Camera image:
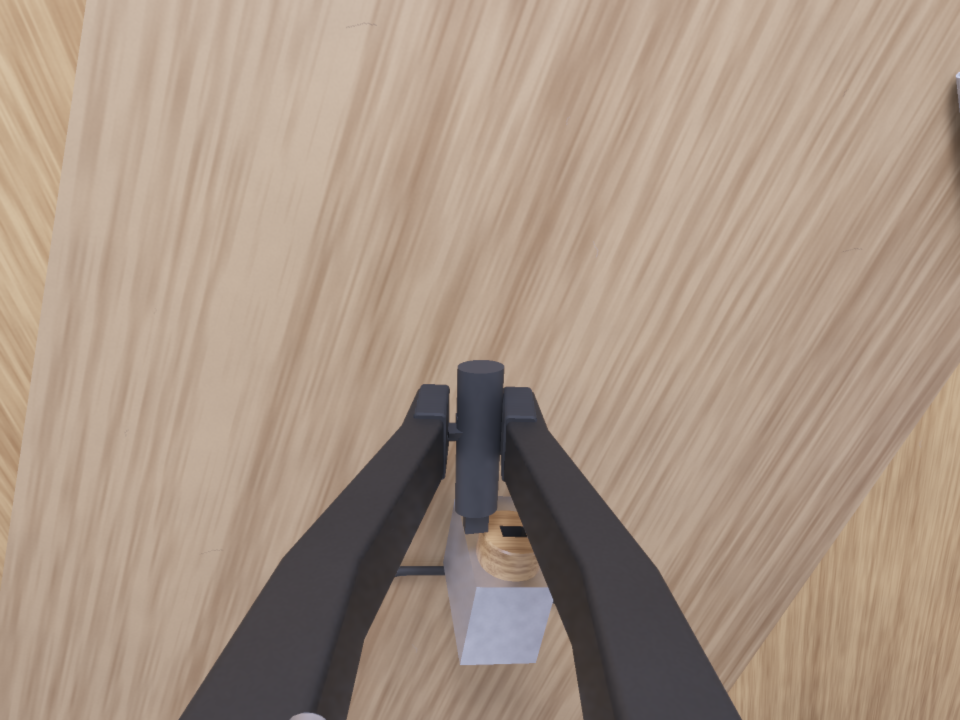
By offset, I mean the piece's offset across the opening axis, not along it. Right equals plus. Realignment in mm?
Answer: 11.6 mm
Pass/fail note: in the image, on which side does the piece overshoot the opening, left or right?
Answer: Left
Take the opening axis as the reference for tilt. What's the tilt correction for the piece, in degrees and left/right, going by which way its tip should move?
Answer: 7.7° left
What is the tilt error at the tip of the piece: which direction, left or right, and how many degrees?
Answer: Right, 7.7°
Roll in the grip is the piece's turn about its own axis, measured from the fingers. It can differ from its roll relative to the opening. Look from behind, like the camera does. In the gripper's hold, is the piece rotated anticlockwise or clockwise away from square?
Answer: It's rotated anticlockwise by 10.9 degrees.
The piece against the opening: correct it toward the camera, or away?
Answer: away
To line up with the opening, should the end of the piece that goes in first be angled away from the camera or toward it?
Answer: toward
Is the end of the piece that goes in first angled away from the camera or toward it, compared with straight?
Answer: away
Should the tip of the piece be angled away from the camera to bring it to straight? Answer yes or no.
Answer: no
